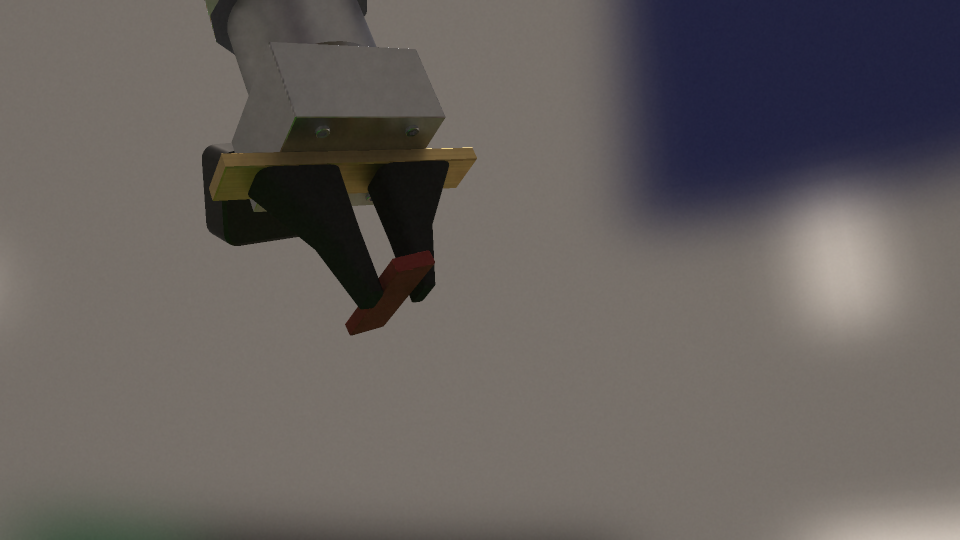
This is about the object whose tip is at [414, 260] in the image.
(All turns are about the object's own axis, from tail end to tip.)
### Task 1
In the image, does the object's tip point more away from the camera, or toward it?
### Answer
Toward

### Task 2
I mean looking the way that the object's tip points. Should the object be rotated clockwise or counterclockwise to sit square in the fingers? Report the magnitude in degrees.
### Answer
Counterclockwise, 6 degrees
